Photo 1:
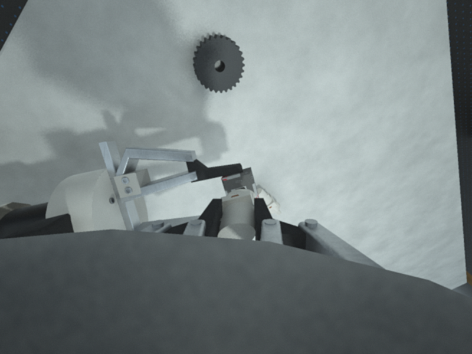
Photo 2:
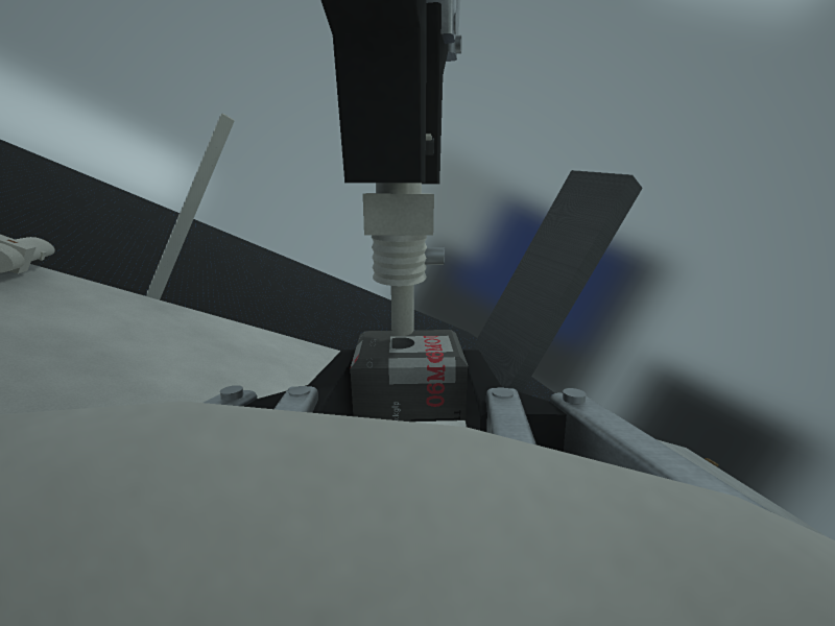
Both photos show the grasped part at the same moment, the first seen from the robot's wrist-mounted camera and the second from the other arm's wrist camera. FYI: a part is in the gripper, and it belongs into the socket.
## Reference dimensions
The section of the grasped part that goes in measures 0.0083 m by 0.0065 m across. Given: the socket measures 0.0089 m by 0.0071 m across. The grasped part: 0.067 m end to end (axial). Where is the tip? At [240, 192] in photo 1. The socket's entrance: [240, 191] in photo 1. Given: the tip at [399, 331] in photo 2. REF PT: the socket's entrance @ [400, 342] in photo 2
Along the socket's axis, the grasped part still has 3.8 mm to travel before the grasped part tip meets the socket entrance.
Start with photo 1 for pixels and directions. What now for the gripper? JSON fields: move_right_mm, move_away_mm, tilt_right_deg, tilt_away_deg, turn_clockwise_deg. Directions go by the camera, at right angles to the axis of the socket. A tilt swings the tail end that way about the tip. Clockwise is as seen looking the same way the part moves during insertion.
{"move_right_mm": 0.0, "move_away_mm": 0.0, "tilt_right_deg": 0, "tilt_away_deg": 0, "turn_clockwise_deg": 0}
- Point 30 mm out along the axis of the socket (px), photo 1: [239, 204]
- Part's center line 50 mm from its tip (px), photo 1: [237, 219]
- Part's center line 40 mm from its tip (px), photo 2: [398, 191]
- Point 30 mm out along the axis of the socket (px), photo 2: [398, 243]
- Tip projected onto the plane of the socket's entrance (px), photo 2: [400, 342]
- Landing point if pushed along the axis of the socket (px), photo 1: [240, 191]
